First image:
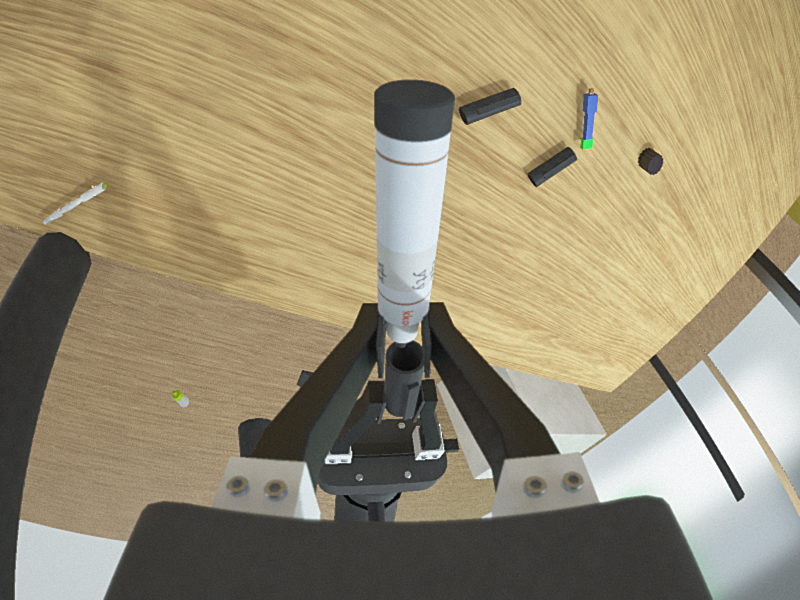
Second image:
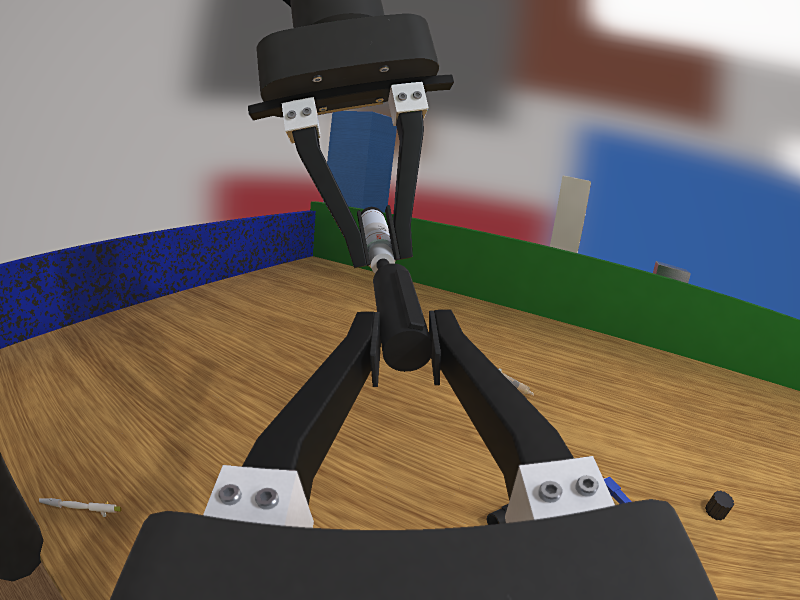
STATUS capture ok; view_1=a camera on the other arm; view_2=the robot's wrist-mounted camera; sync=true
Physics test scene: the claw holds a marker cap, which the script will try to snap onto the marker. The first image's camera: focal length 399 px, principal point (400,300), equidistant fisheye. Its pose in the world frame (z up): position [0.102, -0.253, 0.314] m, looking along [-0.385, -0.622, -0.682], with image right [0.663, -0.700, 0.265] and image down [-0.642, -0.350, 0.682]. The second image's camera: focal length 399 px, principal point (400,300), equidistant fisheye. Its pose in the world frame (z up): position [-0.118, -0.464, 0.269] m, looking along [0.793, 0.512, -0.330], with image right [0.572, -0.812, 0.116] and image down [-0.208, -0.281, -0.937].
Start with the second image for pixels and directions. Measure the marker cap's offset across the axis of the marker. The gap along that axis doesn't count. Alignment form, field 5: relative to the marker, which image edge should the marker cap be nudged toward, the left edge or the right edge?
Left edge
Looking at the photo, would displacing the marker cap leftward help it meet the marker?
Yes
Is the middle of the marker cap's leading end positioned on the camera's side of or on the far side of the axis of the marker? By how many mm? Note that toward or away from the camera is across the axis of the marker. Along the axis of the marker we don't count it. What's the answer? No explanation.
far side, 0.6 mm
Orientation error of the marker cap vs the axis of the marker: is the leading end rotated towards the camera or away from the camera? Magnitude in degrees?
towards, 3°
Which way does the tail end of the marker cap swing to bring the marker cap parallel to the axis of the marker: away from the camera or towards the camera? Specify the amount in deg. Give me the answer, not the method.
towards, 3°
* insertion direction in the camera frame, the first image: [0.03, -0.63, -0.77]
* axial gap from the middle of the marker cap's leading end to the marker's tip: 10.4 mm
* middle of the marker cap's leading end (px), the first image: (405,356)
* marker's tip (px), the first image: (401,343)
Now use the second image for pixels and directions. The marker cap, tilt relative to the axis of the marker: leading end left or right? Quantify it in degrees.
right, 1°
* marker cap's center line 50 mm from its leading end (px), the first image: (400,399)
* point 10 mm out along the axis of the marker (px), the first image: (400,356)
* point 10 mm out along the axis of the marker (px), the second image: (386,280)
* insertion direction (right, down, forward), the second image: [-0.13, -0.44, 0.89]
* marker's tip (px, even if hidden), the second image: (384,271)
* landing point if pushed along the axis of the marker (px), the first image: (407,342)
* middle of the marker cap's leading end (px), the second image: (392,280)
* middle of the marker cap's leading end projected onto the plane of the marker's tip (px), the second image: (389,271)
